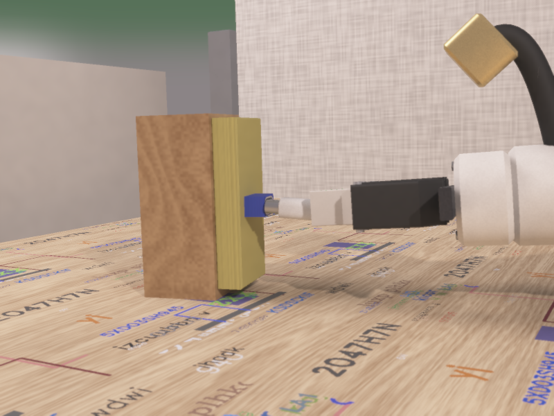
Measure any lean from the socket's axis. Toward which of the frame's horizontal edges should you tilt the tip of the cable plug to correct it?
Toward the bottom edge
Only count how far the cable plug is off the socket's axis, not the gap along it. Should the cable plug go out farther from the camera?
Yes
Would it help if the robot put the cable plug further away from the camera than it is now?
Yes
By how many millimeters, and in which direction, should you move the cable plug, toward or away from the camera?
4.5 mm away from the camera
